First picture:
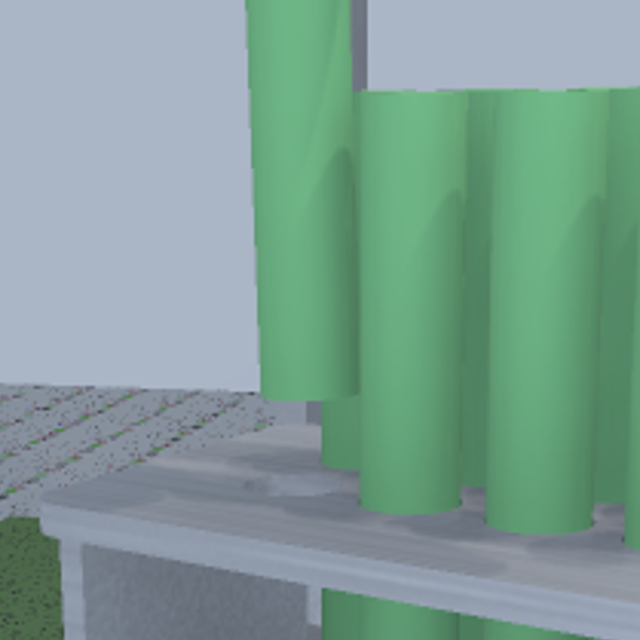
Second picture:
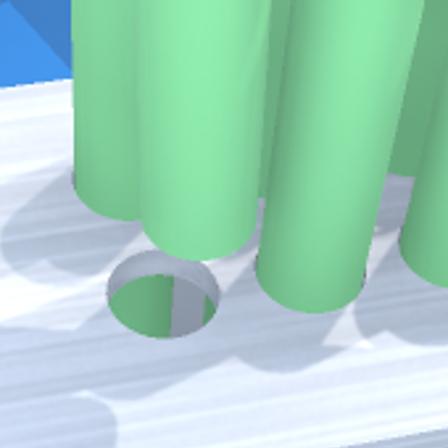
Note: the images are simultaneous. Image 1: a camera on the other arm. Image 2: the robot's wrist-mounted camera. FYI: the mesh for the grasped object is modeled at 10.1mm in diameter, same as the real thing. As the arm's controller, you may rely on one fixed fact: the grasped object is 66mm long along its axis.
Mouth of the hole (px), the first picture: [292, 485]
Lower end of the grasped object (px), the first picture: [310, 393]
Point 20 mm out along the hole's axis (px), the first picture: [290, 292]
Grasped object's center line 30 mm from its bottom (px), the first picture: [300, 87]
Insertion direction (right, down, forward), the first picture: [0.02, 0.96, 0.28]
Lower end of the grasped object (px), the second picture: [198, 216]
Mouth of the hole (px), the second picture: [163, 293]
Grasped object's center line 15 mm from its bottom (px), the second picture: [201, 77]
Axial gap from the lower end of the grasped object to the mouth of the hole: 10.0 mm
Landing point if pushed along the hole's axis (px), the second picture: [192, 293]
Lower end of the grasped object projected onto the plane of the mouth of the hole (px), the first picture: [310, 489]
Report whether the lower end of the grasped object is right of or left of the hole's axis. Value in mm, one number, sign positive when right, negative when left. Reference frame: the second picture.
+2.7
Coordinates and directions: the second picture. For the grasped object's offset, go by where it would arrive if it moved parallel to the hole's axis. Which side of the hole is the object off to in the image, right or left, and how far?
Right, 2.7 mm
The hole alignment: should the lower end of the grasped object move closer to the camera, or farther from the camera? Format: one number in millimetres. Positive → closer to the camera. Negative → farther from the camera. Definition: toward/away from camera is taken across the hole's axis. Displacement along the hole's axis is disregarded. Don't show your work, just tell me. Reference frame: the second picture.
+0.2
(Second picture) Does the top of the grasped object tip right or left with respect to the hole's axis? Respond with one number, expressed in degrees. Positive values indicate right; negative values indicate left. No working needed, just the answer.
-2
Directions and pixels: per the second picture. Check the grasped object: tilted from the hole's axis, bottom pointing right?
Yes
